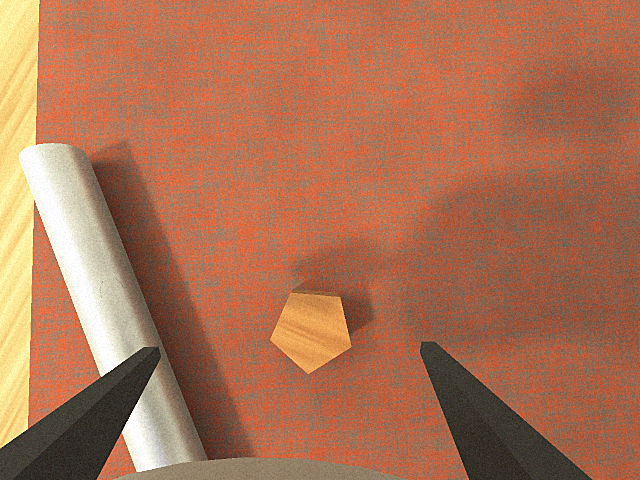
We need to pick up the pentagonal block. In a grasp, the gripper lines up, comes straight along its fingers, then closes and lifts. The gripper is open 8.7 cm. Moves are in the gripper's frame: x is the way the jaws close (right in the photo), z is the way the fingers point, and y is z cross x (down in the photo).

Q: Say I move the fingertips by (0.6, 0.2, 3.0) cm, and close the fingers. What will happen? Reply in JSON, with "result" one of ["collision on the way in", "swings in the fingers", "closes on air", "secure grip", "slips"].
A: {"result": "closes on air"}
